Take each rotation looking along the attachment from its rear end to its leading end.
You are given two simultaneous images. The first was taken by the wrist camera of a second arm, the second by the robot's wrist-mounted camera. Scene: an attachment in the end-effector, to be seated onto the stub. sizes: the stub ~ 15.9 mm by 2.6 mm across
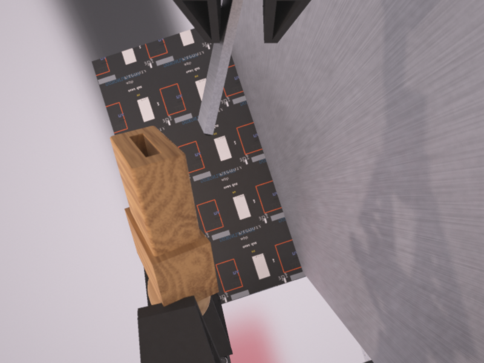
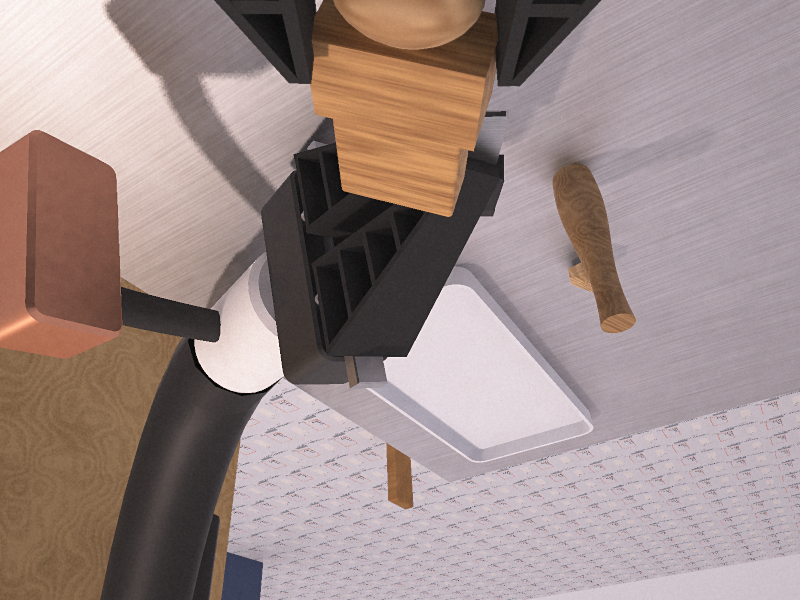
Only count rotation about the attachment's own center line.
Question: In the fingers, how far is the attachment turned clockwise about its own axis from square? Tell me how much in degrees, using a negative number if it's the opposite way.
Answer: 16
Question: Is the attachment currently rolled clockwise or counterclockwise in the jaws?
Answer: Clockwise
